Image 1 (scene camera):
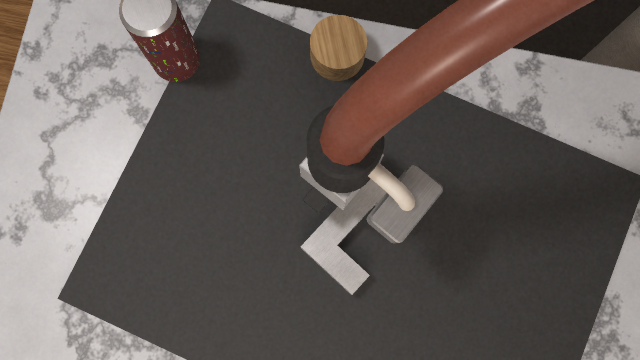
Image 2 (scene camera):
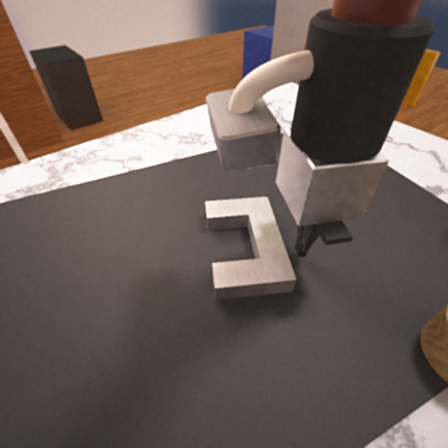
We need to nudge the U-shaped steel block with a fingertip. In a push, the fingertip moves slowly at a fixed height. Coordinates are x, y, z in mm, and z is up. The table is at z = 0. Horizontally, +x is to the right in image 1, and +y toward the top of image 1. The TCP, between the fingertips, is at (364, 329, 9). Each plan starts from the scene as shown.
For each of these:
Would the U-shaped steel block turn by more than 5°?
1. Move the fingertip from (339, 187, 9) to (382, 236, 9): Yes
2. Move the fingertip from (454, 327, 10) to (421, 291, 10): Yes
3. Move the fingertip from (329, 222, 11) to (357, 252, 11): No
